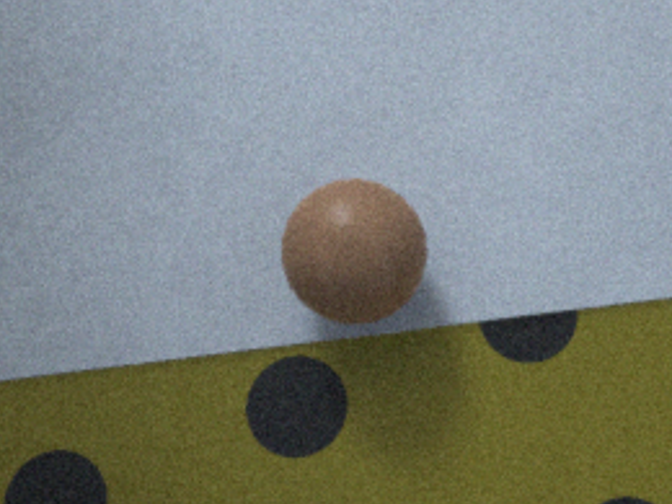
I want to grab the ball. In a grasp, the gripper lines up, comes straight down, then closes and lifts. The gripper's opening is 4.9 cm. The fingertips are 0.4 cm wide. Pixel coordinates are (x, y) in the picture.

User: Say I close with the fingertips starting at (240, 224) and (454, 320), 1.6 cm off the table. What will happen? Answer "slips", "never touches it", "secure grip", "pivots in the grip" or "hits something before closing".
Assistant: secure grip
